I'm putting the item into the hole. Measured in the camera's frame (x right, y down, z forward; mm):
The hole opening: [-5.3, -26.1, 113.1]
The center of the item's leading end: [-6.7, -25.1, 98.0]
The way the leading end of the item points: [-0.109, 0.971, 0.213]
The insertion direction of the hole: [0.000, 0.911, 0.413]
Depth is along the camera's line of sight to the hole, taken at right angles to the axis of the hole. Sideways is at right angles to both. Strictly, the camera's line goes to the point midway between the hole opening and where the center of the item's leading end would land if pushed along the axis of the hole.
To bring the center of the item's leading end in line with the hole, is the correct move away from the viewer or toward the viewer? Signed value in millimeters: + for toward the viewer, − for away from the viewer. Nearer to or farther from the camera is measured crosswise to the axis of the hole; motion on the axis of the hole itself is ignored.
-14

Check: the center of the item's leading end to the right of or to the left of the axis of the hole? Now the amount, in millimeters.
2 mm left

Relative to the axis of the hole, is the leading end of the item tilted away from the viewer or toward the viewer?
toward

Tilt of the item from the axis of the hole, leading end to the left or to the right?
left
